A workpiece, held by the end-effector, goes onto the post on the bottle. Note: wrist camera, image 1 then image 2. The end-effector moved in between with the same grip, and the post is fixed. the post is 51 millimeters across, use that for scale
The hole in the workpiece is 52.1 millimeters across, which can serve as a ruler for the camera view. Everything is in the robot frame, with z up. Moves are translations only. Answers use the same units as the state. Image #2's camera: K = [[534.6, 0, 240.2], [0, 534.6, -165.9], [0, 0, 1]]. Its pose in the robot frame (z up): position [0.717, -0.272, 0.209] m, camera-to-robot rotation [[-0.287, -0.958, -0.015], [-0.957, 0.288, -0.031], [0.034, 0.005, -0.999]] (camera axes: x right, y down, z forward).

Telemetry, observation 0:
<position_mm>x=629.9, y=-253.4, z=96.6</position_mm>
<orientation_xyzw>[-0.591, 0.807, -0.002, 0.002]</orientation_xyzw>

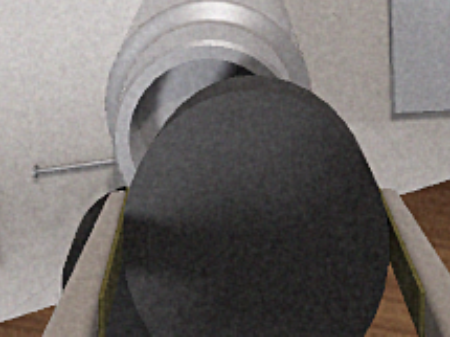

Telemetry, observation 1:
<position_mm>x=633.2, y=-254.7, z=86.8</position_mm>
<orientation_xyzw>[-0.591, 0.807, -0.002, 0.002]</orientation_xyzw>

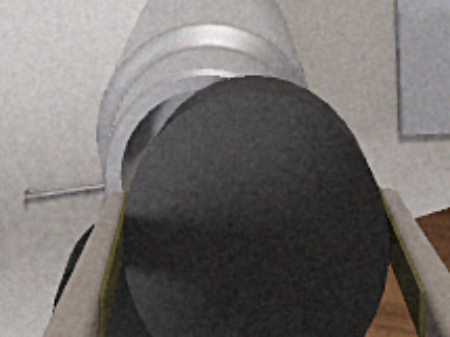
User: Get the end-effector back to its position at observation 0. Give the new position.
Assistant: x=629.9, y=-253.4, z=96.6
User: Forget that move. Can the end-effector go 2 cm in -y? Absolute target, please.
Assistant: x=633.2, y=-274.7, z=86.8
